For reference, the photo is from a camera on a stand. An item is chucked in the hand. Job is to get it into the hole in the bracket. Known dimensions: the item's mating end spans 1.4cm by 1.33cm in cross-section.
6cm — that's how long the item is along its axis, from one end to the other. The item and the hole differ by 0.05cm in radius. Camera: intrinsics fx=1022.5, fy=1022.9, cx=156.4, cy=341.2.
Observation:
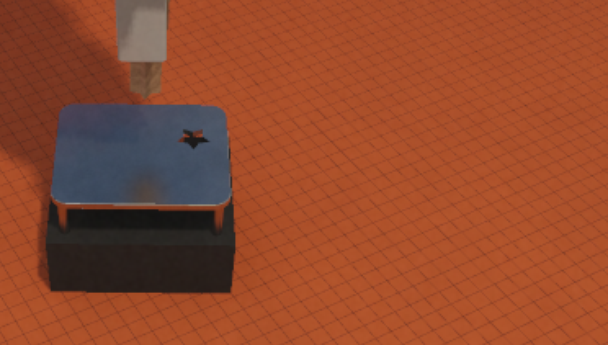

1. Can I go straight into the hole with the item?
No. Tilt the item's top 7° further from the camera, pivoting on its lower end. Move the item 22.7 mm to the right. Then push it straight in.
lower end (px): [145, 88]
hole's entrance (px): [193, 138]
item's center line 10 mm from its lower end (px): [145, 71]
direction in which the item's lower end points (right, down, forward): [-0.02, 0.53, 0.85]
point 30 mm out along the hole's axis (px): [195, 86]
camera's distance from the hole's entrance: 49.7 cm
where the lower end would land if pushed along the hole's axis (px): [145, 137]
